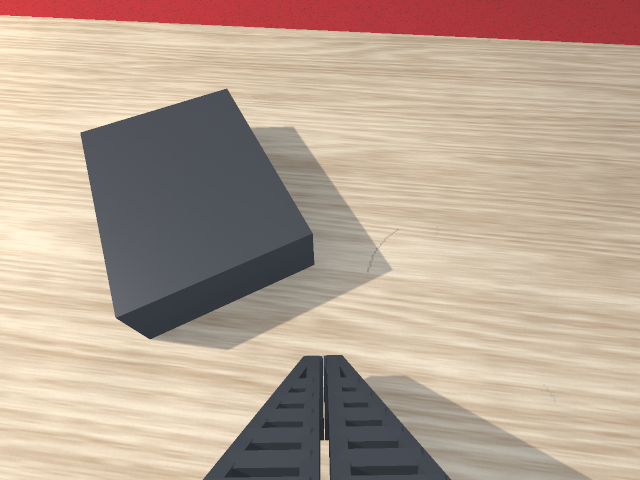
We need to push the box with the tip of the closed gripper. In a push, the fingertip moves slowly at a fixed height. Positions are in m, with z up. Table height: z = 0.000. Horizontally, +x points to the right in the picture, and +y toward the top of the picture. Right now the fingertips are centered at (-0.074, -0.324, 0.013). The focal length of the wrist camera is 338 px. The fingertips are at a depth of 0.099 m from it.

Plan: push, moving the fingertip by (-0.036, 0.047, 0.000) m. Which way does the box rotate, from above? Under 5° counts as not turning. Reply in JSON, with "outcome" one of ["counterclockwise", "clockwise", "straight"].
{"outcome": "straight"}

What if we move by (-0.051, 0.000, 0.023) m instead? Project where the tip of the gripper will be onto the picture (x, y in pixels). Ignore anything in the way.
(109, 345)
